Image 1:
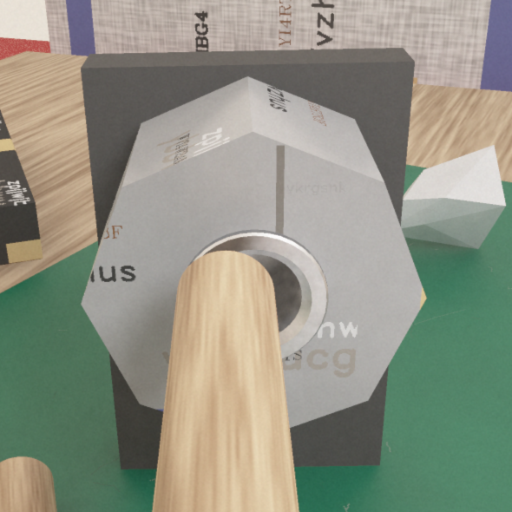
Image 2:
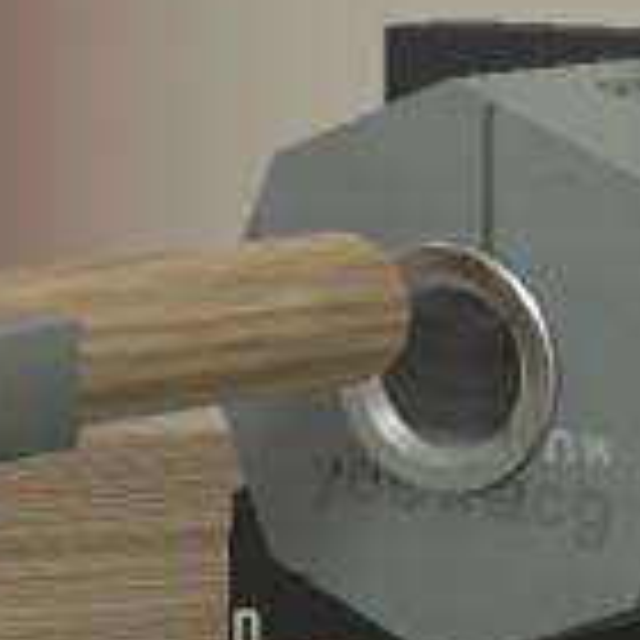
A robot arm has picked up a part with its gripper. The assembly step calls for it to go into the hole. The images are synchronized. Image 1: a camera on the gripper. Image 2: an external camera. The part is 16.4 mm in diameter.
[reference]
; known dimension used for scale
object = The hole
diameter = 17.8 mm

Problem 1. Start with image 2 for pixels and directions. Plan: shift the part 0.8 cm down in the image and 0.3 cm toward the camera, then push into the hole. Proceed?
Yes. It's already straight, so go ahead.
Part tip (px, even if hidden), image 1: (225, 292)
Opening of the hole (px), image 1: (254, 302)
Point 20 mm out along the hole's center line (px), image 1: (257, 359)
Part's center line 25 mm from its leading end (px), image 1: (225, 369)
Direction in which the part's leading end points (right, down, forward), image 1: [0.00, -0.48, 0.88]
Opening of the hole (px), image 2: (440, 369)
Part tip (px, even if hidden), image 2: (349, 307)
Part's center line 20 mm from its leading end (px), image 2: (239, 322)
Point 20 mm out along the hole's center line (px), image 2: (333, 388)
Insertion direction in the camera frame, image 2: [0.74, -0.06, 0.67]
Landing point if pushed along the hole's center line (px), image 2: (400, 299)
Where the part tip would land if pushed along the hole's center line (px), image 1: (225, 267)
